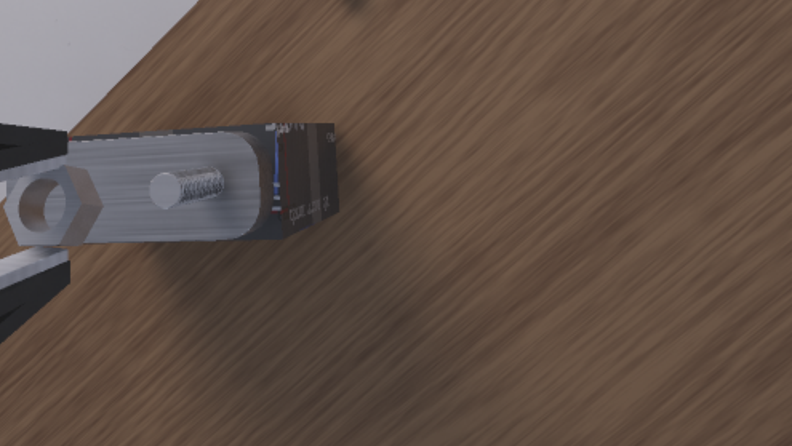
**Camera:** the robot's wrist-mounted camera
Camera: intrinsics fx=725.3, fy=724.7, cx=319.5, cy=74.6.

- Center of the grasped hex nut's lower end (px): (66, 207)
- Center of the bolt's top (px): (164, 190)
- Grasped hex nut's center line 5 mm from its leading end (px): (48, 205)
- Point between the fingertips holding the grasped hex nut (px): (52, 206)
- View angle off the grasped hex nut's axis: 34 degrees
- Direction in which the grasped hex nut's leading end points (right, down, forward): [0.26, 0.24, 0.93]
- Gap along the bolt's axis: 33.9 mm
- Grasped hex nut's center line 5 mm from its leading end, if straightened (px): (48, 211)
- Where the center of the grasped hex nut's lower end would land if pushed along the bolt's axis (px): (160, 190)
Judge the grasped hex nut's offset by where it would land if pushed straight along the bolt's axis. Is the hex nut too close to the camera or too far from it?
Too far
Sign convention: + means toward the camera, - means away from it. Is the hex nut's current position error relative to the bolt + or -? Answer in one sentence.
The error is -.
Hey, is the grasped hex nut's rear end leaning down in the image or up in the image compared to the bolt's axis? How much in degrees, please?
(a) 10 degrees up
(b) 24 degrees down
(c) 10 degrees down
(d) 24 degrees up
a
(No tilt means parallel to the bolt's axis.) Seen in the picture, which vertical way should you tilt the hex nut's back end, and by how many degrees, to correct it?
Down, 10°
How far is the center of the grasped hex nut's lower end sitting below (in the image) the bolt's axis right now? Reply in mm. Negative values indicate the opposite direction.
-0.2
